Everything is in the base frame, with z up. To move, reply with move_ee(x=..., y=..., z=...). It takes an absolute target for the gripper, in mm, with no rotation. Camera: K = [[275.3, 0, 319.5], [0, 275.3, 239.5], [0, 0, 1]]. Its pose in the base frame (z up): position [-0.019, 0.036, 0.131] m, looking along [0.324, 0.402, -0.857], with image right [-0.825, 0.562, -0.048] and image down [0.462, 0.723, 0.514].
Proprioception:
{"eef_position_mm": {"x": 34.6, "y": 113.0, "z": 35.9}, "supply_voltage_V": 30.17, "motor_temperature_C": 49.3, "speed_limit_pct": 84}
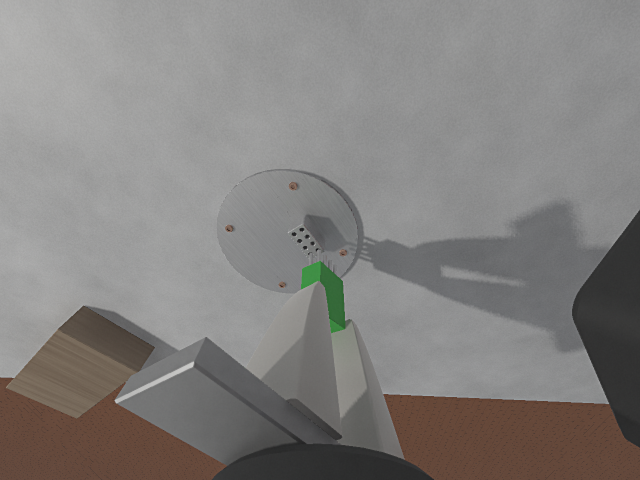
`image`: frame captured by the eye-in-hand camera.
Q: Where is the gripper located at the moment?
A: {"x": 34.6, "y": 113.0, "z": 35.9}
